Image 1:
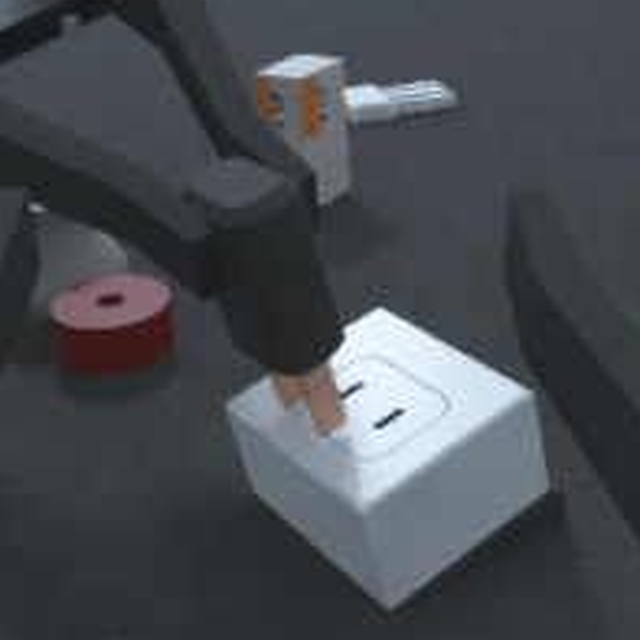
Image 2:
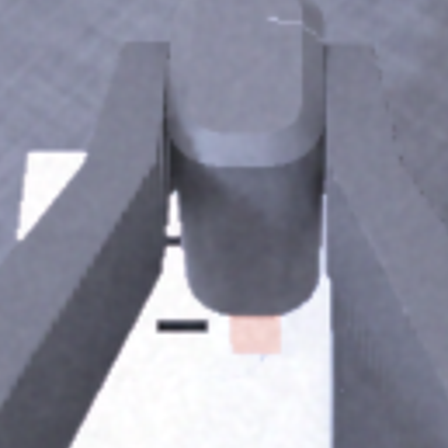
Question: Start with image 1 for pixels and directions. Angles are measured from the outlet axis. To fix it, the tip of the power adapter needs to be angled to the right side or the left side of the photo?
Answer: It needs to be angled to the left side.
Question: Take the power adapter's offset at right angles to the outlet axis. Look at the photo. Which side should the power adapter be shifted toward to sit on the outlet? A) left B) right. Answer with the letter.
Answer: B
